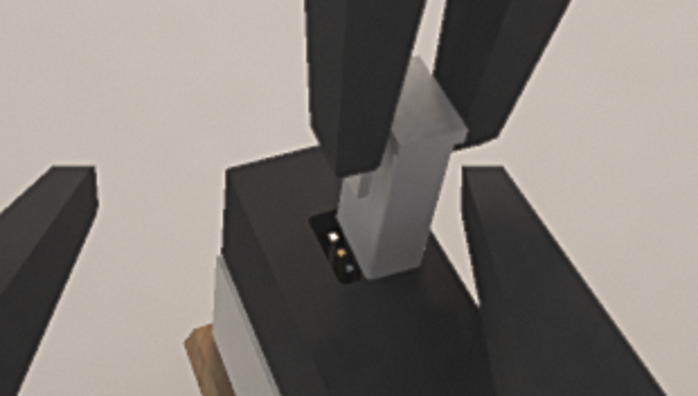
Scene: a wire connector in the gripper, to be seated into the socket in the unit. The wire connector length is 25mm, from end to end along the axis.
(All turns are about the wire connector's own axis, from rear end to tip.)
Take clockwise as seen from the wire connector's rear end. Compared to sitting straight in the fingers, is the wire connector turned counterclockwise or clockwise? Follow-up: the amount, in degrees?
0°
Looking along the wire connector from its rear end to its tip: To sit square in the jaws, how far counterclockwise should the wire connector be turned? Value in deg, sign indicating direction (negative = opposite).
0
